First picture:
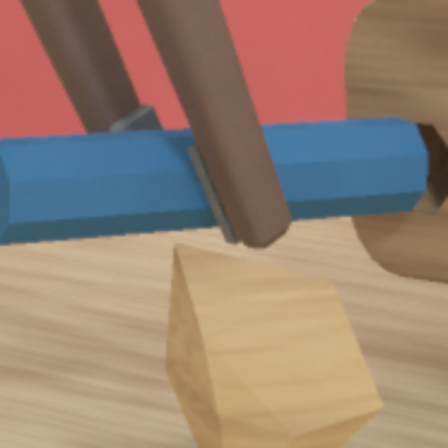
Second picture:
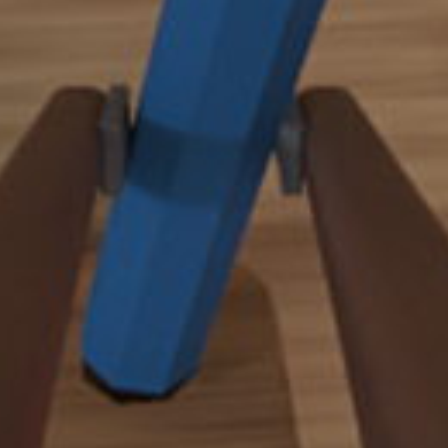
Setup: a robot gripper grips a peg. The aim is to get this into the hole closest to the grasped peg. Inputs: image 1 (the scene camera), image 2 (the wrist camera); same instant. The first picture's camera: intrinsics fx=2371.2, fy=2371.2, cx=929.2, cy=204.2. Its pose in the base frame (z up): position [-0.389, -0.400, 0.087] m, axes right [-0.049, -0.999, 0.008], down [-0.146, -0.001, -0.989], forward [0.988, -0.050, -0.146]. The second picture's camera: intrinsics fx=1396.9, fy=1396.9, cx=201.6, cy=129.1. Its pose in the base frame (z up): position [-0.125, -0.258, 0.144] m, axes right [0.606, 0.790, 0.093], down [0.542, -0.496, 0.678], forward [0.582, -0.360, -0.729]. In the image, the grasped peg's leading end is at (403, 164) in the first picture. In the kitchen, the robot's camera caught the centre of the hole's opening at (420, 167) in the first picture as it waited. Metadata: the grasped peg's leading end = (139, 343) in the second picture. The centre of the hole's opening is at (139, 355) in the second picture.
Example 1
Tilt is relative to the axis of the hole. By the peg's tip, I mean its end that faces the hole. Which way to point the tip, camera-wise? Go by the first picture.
Away from the camera.
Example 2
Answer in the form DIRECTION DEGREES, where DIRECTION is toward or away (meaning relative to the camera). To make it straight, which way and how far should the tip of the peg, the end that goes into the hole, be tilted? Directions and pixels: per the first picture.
away 12
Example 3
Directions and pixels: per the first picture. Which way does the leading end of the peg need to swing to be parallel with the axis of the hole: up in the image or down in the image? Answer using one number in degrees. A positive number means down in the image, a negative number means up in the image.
-3
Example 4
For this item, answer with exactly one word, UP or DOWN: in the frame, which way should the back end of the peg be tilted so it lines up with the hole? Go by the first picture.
DOWN
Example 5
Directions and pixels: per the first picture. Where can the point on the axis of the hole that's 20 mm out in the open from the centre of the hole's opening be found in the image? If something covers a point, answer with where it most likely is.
(322, 181)
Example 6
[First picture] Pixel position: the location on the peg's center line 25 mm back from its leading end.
(255, 174)
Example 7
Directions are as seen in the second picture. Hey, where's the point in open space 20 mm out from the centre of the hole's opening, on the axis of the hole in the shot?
(133, 244)
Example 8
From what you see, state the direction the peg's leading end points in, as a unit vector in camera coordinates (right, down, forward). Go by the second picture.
[-0.21, 0.71, 0.67]
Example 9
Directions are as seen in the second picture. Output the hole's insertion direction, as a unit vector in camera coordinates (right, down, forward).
[0.00, 0.73, 0.68]
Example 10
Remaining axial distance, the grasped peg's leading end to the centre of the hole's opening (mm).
4 mm
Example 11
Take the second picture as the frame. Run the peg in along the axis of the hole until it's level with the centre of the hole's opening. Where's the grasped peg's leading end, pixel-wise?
(140, 361)
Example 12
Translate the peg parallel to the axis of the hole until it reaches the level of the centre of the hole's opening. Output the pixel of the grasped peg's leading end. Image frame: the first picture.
(420, 161)
